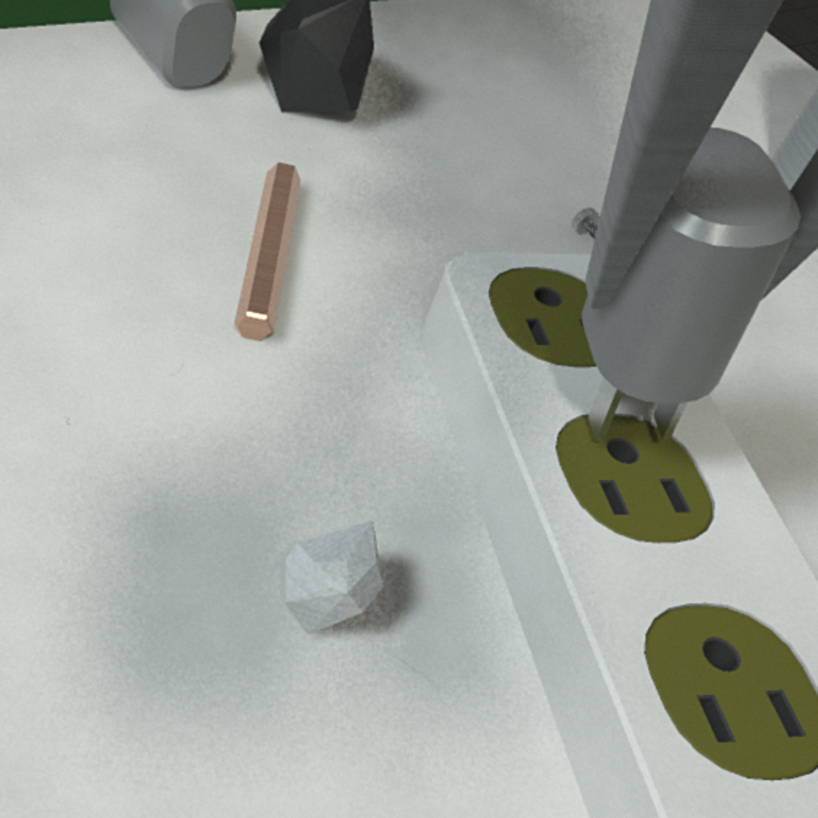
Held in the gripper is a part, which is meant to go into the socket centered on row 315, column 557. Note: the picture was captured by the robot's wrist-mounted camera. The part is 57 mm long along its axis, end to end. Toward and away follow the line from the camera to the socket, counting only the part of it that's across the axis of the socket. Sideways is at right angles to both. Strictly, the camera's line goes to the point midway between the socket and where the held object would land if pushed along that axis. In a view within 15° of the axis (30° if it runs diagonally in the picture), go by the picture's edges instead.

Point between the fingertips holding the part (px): [666, 297]
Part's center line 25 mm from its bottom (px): [659, 319]
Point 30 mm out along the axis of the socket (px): [613, 204]
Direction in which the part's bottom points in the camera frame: [0.02, 0.64, 0.76]
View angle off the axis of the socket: 53°
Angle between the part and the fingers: 11°
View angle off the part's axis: 44°
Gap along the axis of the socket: 2.8 mm
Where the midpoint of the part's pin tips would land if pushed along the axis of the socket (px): [615, 418]
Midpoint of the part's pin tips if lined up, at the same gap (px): [561, 305]
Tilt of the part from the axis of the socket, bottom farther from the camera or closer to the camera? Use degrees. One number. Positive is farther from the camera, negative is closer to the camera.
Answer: 6
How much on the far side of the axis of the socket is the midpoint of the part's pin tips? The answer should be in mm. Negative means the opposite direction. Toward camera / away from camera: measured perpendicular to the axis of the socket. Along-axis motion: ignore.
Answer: -21.7
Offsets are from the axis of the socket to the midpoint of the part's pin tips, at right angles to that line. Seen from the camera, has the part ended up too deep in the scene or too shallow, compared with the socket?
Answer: Too shallow
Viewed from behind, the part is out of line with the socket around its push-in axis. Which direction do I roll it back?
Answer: Counterclockwise
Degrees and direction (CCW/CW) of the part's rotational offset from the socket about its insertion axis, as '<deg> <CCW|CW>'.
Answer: 7 CW
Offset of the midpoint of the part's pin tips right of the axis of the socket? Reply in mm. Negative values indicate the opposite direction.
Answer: 20.5
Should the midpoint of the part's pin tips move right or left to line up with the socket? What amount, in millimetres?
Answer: 20.5 mm left
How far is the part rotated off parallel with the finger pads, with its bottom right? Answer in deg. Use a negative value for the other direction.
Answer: 1
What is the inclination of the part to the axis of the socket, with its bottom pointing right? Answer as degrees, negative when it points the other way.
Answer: 7
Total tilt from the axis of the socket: 9°
